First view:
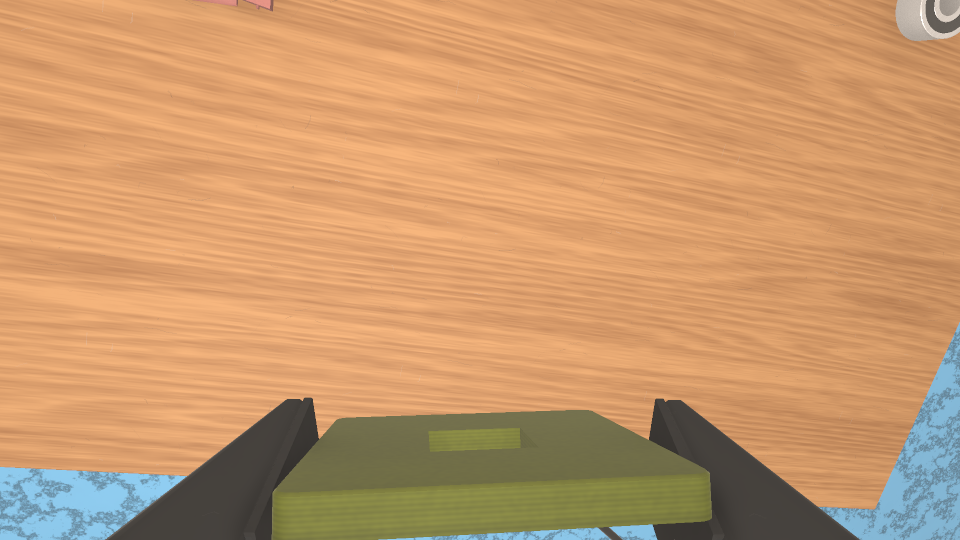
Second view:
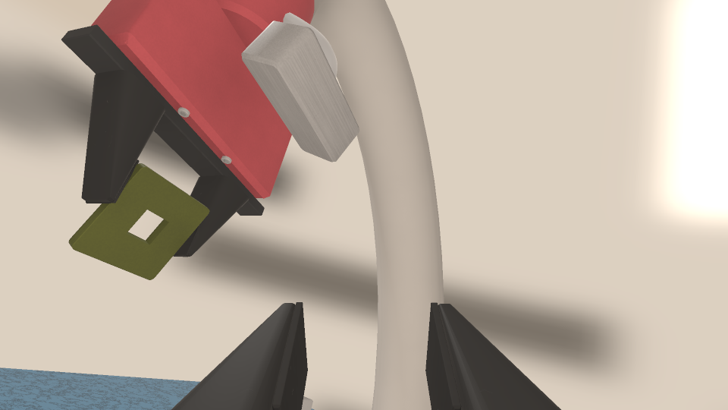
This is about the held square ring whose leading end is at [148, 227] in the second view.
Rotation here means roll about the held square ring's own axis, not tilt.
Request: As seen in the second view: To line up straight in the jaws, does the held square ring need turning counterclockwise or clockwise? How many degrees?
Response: clockwise, 6.2 degrees
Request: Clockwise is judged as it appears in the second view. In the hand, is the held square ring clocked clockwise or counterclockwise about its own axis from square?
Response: counterclockwise
